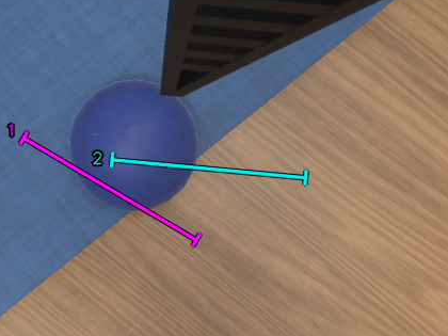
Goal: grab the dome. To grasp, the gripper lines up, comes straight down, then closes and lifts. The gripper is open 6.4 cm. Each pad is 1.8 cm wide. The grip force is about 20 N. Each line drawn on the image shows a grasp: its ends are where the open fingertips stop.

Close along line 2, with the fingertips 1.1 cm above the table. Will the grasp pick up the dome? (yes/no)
no
